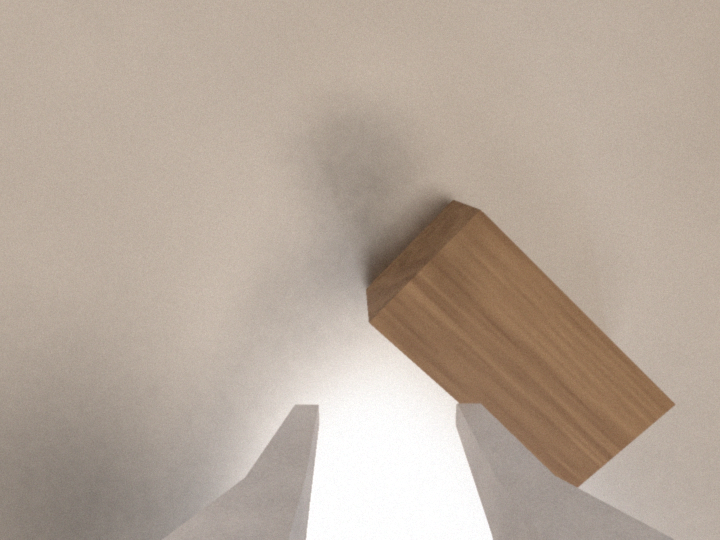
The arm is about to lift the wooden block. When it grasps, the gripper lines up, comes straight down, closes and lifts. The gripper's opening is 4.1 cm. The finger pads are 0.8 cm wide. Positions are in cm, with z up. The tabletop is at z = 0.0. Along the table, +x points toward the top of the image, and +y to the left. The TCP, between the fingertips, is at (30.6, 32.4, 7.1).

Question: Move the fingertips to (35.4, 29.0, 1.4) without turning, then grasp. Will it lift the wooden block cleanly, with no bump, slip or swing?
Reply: No.

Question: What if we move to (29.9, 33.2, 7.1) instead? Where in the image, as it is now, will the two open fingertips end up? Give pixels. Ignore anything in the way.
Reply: (294, 435) and (429, 434)

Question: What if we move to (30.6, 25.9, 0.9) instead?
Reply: (481, 337) and (576, 337)

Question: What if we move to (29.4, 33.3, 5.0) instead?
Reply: (298, 414) and (416, 413)

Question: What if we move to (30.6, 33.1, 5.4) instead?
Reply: (304, 387) and (426, 386)

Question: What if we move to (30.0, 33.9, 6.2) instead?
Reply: (276, 416) and (403, 415)

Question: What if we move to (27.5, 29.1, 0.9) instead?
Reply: (405, 404) and (497, 404)

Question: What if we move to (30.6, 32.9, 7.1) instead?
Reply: (303, 415) and (440, 414)
